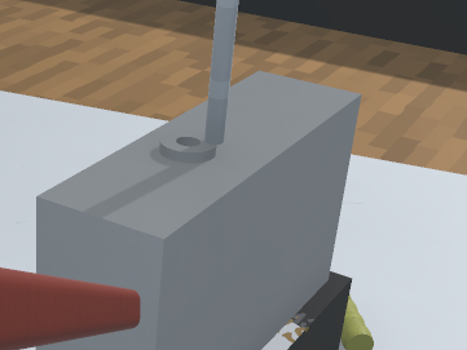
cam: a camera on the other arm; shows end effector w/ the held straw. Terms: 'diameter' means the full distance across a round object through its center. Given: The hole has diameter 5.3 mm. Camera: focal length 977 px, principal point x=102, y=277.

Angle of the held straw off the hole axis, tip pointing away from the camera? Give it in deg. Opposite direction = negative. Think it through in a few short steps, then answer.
If it were straight, the held straw would be seen about 68° from end-on
It's seen about 59° from end-on
Its rear end leans 68 - 59 = 9° nearer to the camera, so its tip points further from the camera
So: 9
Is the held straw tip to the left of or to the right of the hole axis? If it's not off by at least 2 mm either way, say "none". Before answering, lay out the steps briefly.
Tip at x=214, y=139, hole at x=188, y=141
Gap along the axis ≈ 0.5 mm
Pushed straight in, it lands at x=214, y=141
Its miss has a component of 25.7 px to the right
Scale that way ≈ 4.73 px/mm
Offset = 25.7 / 4.73 = 5.4 mm
So: right
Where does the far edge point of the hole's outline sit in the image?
x=188, y=136
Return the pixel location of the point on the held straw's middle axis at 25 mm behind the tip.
x=224, y=29
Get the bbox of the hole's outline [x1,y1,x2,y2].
[175, 136, 200, 146]
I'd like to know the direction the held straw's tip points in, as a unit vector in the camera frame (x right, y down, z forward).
[-0.01, 0.77, 0.63]
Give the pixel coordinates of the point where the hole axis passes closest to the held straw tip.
x=188, y=139
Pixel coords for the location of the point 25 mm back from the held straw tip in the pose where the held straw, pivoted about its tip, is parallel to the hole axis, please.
x=226, y=22
